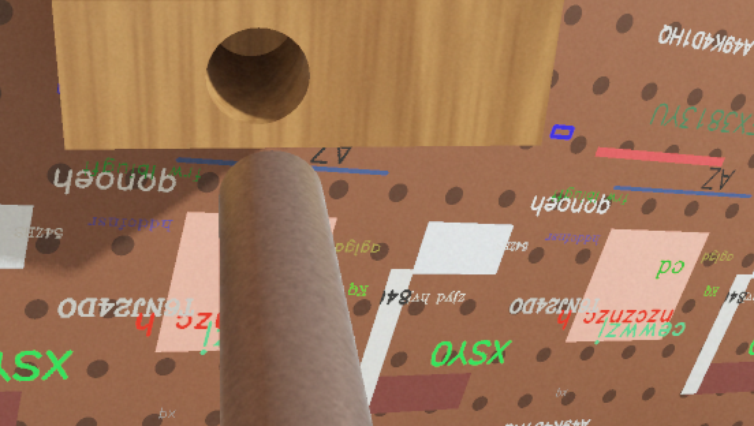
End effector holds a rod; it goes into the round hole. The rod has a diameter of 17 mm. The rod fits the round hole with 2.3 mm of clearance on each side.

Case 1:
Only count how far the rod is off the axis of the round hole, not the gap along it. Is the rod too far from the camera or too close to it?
Too far from the camera, by 2.1 mm.
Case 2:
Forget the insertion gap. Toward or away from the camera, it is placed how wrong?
Too far away from the camera
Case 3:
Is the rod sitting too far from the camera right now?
Yes
